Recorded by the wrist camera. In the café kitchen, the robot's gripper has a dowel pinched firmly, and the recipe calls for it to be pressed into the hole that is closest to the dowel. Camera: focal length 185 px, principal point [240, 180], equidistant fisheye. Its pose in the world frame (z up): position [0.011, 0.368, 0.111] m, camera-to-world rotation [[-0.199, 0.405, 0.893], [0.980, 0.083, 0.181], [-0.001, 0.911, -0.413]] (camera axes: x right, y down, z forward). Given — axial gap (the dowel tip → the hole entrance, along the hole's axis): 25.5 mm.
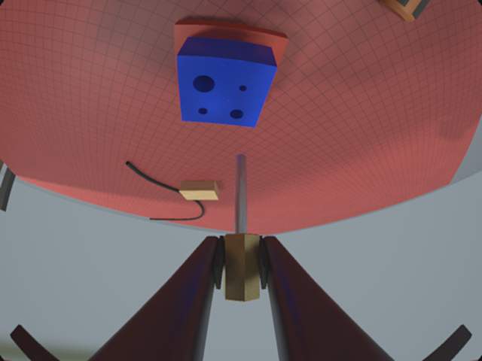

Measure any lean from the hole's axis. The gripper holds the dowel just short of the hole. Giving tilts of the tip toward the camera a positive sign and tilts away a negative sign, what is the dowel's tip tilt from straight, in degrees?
+2°

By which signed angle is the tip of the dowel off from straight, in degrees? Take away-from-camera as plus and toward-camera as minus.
-2°
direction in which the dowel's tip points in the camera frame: [0.00, -0.93, 0.38]
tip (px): [240, 156]

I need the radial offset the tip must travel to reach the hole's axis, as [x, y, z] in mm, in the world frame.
[-4.9, -3.5, 0.0]

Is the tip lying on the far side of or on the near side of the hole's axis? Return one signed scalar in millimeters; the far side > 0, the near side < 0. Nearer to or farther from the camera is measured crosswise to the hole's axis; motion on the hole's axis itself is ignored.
5

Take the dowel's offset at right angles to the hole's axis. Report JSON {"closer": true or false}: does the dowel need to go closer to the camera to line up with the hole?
{"closer": true}
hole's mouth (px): [236, 114]

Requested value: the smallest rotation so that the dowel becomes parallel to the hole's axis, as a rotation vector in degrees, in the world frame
[0, -2, 0]

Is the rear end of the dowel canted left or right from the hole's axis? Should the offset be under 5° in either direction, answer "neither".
neither

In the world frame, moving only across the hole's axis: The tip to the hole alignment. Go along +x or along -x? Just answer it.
-x
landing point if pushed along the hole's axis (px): [241, 120]

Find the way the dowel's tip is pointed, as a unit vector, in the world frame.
[-0.04, -0.01, -1.00]
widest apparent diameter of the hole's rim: 14 px
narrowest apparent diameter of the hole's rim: 9 px
